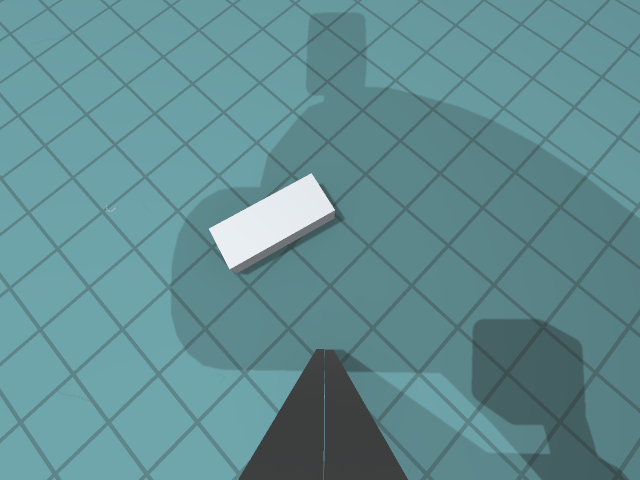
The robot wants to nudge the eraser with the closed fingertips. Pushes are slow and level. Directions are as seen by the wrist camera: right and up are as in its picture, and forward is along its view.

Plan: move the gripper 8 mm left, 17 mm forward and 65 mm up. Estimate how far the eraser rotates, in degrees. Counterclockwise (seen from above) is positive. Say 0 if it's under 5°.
23
